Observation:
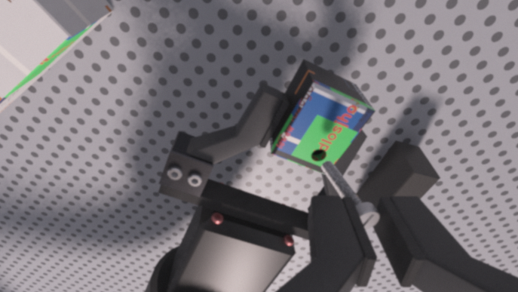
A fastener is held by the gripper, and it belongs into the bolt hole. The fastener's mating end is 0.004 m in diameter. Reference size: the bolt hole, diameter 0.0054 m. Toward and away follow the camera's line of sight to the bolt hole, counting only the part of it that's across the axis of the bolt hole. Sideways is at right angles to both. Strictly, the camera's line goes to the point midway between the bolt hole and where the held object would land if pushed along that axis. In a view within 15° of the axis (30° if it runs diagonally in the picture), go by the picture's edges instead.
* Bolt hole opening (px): (318, 155)
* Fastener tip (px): (326, 165)
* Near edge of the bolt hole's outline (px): (316, 149)
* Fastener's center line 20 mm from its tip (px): (357, 208)
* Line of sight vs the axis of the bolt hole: 37°
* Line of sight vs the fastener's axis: 45°
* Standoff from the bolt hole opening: 7.3 mm
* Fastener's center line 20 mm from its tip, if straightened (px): (341, 209)
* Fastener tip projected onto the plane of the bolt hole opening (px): (322, 152)
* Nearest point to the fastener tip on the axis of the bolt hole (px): (322, 168)

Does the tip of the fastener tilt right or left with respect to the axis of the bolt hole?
Left

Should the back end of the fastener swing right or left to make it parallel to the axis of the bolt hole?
Left

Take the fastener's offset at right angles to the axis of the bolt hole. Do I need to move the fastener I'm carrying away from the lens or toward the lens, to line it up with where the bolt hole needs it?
I need to move it away from the lens.

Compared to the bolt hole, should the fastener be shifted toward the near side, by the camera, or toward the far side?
Toward the far side, 0.7 mm.

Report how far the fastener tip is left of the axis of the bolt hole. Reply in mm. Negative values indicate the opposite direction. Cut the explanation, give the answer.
-1.5
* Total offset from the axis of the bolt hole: 1.6 mm
